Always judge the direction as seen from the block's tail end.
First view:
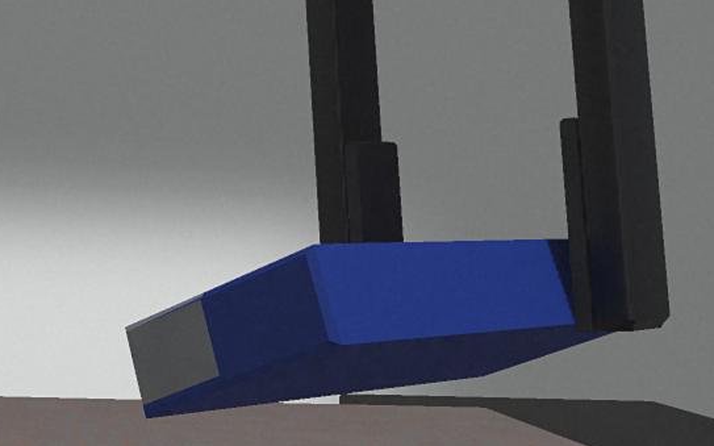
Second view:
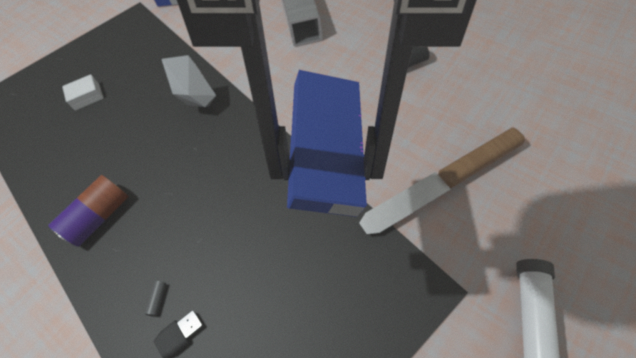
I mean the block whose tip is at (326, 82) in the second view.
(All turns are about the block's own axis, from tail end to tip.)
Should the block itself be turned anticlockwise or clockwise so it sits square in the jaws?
Anticlockwise
